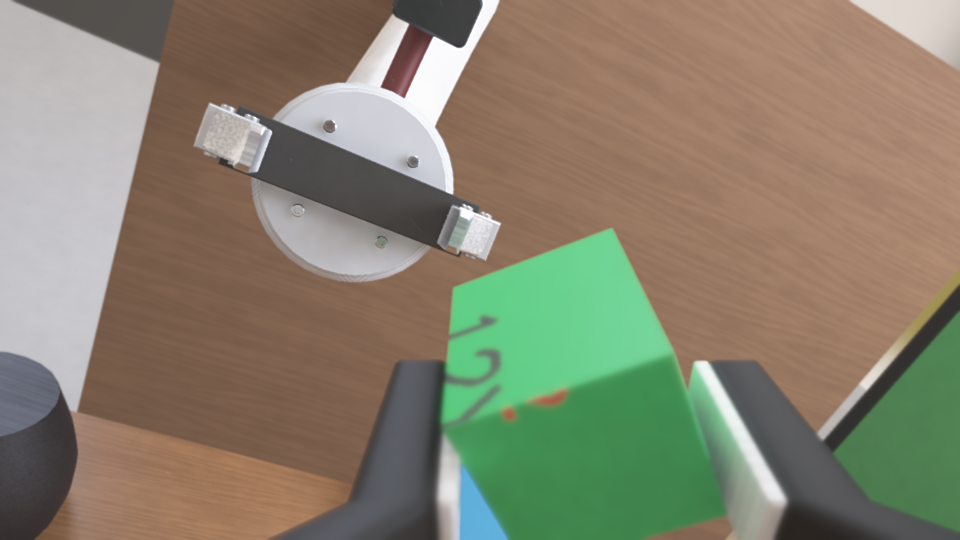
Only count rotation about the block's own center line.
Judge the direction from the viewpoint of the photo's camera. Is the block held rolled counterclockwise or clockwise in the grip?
Counterclockwise
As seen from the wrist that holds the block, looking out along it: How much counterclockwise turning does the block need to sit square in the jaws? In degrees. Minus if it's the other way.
-23
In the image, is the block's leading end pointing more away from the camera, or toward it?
Away
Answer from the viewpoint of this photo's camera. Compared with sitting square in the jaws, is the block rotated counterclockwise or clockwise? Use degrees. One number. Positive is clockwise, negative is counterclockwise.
-23
